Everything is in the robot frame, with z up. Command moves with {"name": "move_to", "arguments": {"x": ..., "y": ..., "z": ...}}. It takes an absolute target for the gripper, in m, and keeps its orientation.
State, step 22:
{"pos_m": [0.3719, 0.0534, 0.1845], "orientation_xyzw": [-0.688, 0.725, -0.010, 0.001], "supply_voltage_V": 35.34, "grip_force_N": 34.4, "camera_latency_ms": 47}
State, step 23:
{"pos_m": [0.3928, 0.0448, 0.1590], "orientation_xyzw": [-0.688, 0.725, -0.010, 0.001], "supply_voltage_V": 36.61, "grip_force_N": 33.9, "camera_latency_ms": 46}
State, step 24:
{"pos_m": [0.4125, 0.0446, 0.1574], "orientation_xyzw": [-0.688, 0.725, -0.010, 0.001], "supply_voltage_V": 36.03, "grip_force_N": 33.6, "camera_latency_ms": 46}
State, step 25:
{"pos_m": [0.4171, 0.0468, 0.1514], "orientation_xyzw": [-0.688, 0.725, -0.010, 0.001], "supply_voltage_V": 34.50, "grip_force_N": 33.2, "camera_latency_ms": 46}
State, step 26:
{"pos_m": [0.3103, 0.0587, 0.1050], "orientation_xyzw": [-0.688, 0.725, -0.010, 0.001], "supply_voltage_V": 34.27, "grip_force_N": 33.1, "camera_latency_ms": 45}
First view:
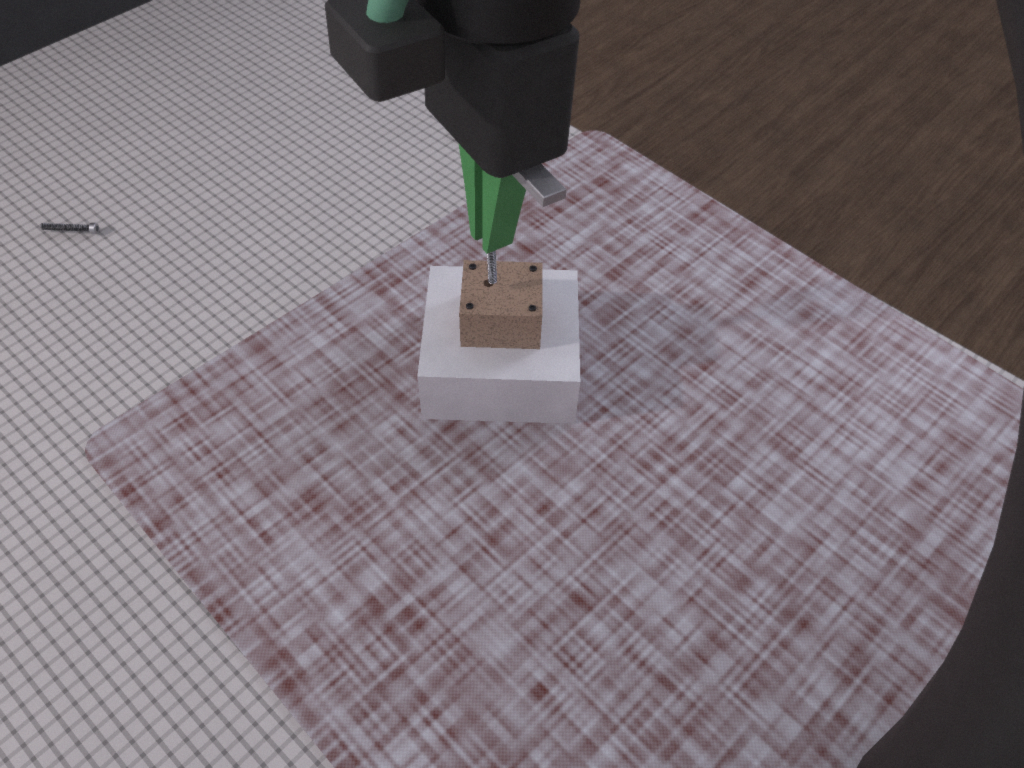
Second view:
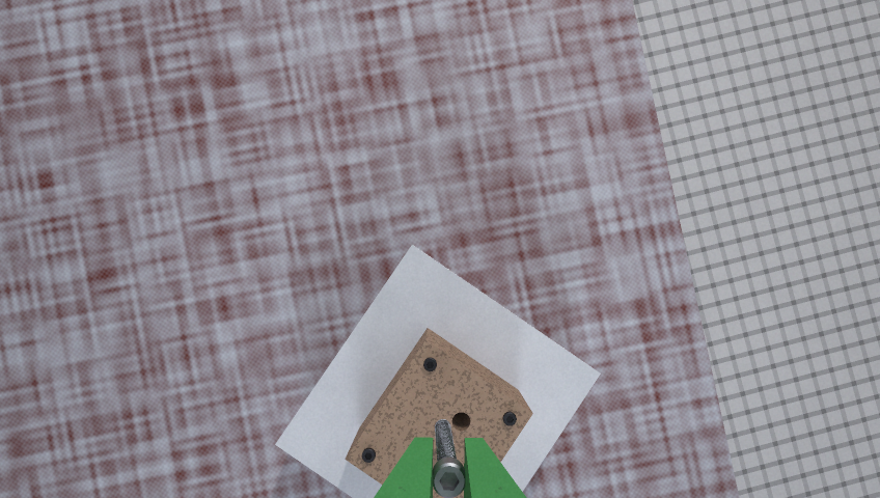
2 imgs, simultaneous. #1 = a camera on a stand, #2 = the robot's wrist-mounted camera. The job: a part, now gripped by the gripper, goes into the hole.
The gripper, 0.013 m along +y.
{"name": "move_to", "arguments": {"x": 0.3103, "y": 0.0717, "z": 0.1050}}

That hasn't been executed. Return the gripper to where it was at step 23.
{"name": "move_to", "arguments": {"x": 0.3928, "y": 0.0448, "z": 0.1590}}
